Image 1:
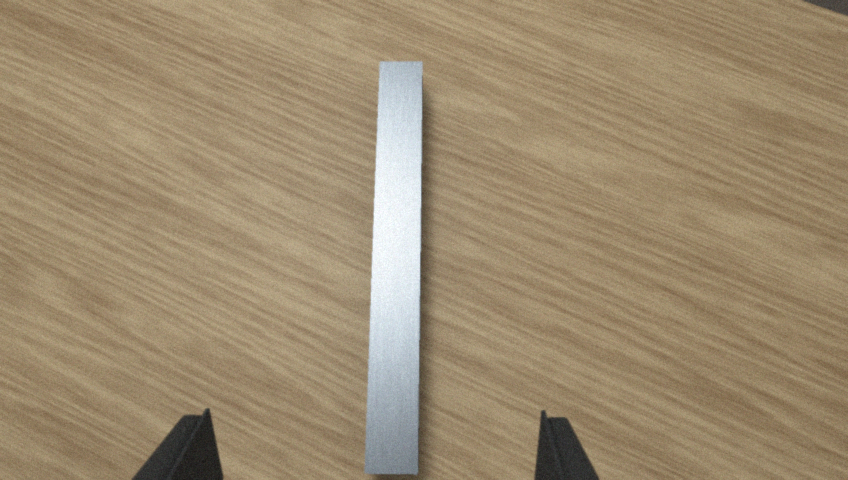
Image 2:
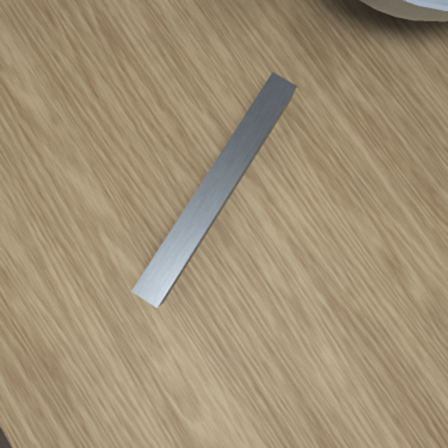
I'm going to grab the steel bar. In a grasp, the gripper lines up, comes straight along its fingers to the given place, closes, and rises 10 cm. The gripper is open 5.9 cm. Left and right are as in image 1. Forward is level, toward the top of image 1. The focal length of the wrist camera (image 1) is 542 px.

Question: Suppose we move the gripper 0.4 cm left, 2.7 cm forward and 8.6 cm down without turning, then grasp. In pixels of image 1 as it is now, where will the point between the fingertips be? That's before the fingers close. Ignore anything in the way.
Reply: [391, 344]

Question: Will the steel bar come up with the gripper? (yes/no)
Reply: no
